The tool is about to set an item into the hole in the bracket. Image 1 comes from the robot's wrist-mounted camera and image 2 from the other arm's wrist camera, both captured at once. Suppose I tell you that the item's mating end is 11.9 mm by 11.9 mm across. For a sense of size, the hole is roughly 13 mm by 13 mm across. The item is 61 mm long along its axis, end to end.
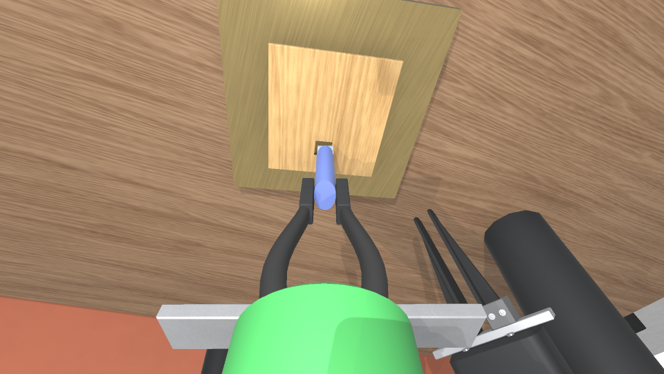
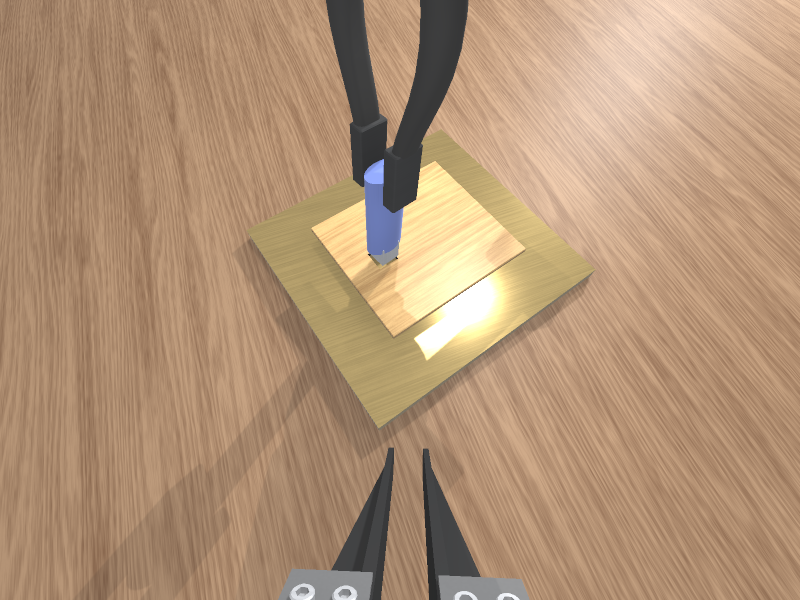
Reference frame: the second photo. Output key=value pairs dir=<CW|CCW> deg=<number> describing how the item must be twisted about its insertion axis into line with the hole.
dir=CW deg=6

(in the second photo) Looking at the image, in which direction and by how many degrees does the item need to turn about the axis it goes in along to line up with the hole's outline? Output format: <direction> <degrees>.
clockwise 6

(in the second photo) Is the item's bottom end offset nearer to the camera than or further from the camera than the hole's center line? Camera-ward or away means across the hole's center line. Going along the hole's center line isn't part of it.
Nearer

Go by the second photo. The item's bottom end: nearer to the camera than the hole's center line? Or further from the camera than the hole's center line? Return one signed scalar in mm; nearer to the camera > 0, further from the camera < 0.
2.0

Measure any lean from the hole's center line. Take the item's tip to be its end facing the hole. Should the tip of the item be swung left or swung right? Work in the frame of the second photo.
It should be swung right.

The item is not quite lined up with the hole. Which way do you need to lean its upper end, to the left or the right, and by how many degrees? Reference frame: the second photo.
To the left, 4°

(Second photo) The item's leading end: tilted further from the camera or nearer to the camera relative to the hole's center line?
Nearer

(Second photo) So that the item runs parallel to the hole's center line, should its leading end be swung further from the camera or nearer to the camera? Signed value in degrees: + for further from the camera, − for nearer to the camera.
5
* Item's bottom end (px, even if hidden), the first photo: (325, 151)
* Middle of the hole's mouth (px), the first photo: (322, 148)
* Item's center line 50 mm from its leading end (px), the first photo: (325, 186)
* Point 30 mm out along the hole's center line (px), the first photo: (323, 170)
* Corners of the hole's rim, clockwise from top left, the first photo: (315, 140), (332, 142), (329, 156), (314, 154)
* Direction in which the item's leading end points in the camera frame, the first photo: [-0.02, -0.56, 0.83]
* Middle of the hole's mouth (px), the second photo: (382, 256)
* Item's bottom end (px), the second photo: (383, 256)
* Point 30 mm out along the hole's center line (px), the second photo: (380, 224)
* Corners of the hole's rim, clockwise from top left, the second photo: (367, 254), (385, 243), (398, 258), (380, 269)
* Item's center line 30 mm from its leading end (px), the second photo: (384, 219)
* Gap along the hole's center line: 2.8 mm
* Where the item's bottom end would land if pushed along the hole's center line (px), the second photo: (383, 259)
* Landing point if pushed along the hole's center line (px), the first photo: (325, 149)
